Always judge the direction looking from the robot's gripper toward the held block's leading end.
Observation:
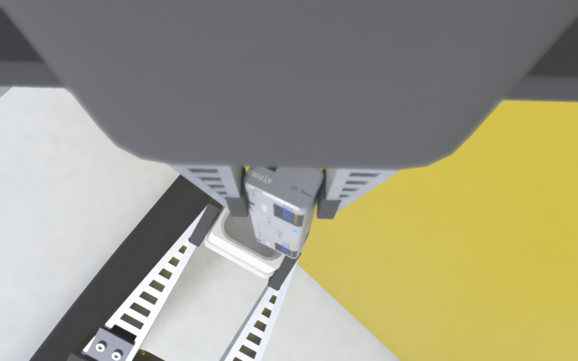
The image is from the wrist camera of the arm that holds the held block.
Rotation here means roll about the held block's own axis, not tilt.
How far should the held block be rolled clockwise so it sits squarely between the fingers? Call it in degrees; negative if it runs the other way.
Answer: -25
